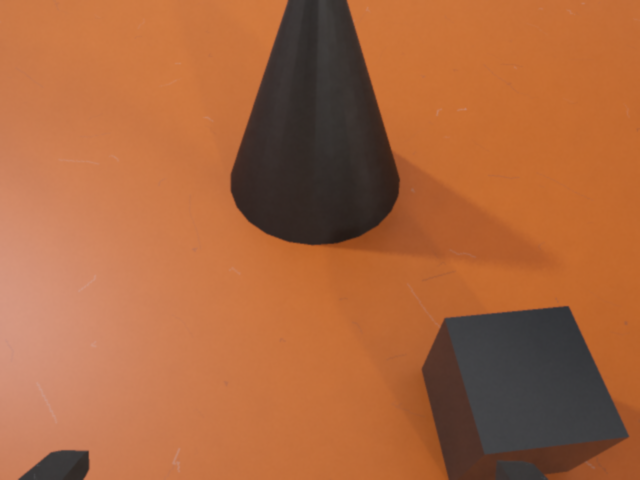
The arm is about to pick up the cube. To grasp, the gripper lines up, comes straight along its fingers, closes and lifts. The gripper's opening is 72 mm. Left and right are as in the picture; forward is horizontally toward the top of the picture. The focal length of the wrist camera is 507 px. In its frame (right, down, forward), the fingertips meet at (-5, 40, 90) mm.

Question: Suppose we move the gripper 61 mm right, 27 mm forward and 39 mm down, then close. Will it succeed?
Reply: Yes.
